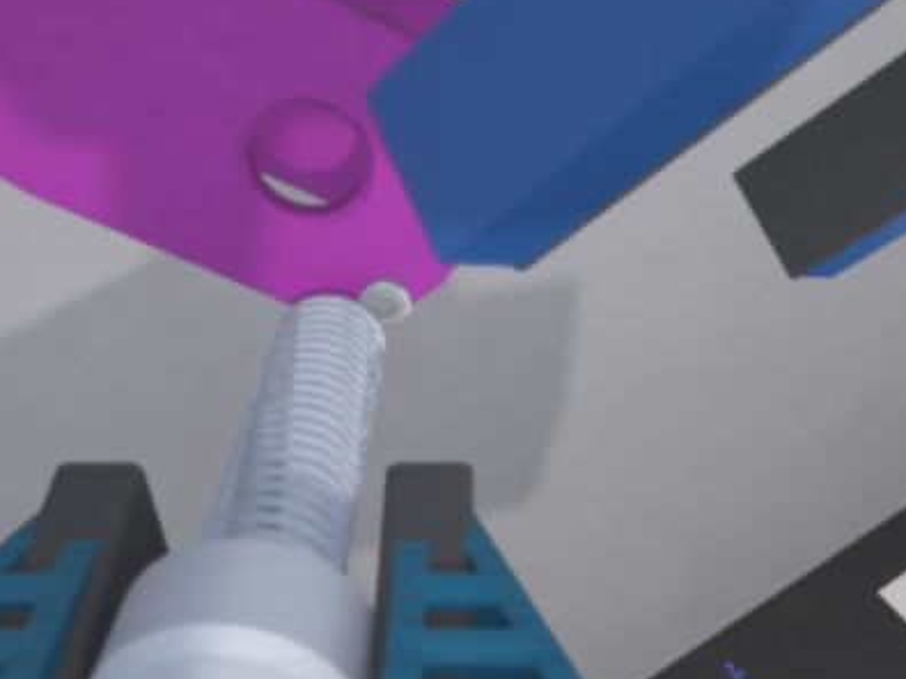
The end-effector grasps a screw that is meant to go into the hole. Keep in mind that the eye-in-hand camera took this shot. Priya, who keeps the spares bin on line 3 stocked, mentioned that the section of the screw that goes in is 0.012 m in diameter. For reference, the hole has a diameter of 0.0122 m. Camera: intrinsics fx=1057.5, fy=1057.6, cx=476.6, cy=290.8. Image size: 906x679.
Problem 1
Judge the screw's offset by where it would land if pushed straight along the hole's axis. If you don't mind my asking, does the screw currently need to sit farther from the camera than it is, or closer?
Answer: closer

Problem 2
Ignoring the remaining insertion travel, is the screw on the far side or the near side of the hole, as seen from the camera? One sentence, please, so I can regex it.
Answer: It is on the far side.

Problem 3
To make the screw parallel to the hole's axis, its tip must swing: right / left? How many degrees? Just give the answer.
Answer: Left, 0.5°

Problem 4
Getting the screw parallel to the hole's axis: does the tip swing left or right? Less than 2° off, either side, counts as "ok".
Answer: ok

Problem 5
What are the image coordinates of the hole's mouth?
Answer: (305, 165)

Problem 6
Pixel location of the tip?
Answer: (330, 341)

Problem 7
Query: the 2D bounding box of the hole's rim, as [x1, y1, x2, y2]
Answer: [245, 107, 365, 220]

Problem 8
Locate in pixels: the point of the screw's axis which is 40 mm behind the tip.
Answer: (259, 608)

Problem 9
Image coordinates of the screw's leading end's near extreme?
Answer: (345, 296)

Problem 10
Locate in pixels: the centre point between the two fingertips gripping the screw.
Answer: (278, 531)

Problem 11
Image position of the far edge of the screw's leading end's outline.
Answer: (316, 384)

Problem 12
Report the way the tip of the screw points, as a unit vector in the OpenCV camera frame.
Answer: [0.01, -0.45, 0.89]

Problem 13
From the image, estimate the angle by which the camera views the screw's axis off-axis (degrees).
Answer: 30.7°

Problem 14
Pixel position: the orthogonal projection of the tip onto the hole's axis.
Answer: (301, 173)

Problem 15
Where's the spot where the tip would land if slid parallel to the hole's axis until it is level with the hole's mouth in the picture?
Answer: (333, 330)
